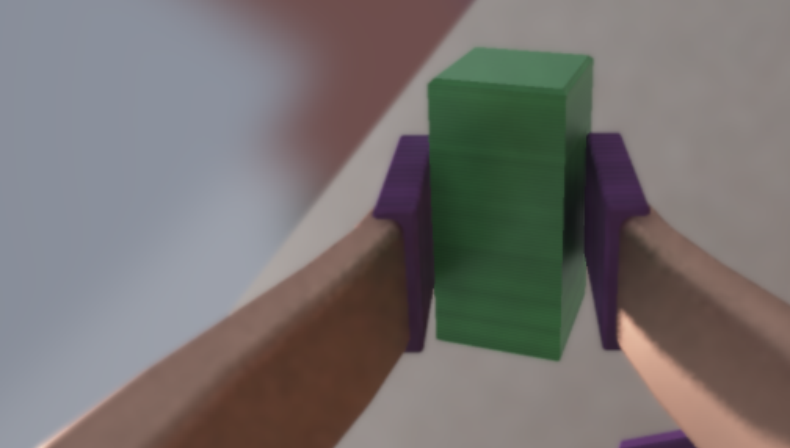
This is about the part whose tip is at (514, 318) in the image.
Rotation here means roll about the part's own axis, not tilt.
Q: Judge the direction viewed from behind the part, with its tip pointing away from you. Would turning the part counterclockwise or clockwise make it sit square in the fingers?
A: counterclockwise

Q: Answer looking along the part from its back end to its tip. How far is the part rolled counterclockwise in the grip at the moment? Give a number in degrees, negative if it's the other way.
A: -16

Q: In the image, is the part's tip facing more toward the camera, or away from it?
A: away

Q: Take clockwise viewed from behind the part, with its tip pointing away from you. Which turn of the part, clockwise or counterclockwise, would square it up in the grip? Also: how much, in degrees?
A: counterclockwise, 16°

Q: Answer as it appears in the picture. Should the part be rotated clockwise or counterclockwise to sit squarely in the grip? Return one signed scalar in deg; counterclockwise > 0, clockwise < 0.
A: 16
